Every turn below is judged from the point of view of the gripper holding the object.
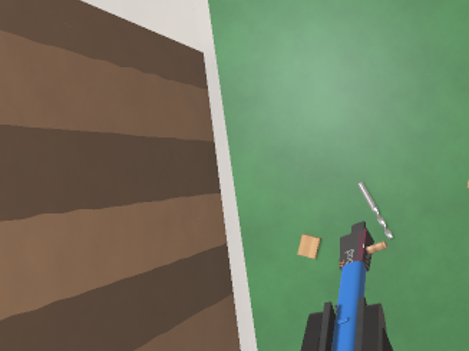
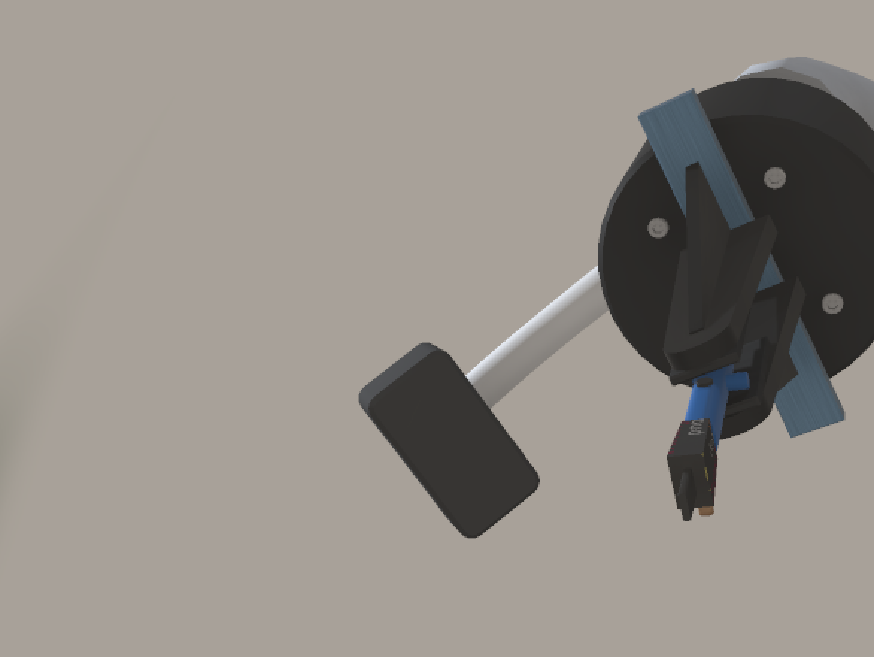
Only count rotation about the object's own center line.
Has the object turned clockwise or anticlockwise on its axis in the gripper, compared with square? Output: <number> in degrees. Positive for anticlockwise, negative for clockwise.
+14.1
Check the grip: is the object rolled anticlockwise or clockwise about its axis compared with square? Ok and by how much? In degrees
14.1 degrees anticlockwise
